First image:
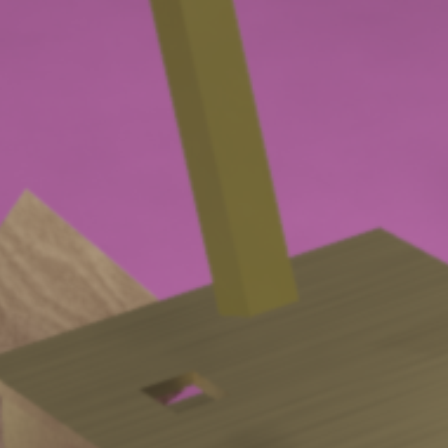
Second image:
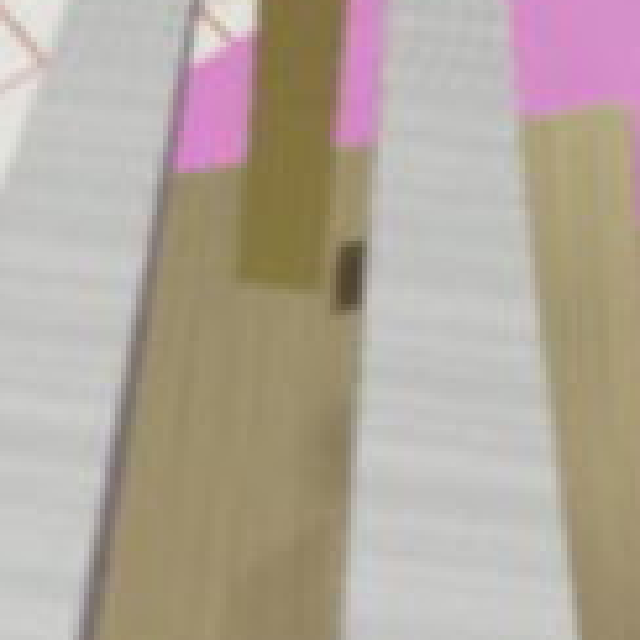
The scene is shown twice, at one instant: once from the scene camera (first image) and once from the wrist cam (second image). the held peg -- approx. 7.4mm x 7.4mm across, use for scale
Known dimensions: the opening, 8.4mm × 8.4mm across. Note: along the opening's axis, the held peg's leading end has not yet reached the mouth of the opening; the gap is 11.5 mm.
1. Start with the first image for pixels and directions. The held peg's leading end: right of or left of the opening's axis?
Right
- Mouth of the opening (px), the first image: (184, 392)
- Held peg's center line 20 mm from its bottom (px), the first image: (224, 152)
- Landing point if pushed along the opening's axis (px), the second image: (319, 349)
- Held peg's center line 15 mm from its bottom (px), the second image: (293, 126)
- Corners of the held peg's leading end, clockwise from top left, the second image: (243, 219), (328, 230), (322, 294), (235, 282)

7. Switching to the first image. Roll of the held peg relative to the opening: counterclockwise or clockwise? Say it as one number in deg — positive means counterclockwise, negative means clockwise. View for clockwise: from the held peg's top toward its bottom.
-1

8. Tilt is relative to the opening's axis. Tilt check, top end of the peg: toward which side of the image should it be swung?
Right

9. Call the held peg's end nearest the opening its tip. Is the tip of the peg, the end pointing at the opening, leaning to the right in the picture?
Yes
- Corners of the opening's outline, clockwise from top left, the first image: (138, 389), (192, 370), (231, 394), (176, 413)
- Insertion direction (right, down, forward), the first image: [0.06, 0.85, 0.52]
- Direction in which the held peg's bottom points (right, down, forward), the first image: [0.24, 0.94, 0.24]
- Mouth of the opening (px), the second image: (378, 272)

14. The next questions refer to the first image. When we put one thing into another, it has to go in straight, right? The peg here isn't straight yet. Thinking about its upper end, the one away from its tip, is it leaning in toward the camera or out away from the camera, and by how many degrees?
Out away from the camera, 16 degrees.
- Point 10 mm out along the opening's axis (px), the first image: (183, 321)
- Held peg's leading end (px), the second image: (282, 256)
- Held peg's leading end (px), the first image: (259, 307)

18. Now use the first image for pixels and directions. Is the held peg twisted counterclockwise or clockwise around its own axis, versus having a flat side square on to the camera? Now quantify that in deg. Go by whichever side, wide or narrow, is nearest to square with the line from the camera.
31 degrees counterclockwise
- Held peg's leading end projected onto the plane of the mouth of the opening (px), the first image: (259, 388)
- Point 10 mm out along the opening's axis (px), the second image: (347, 192)
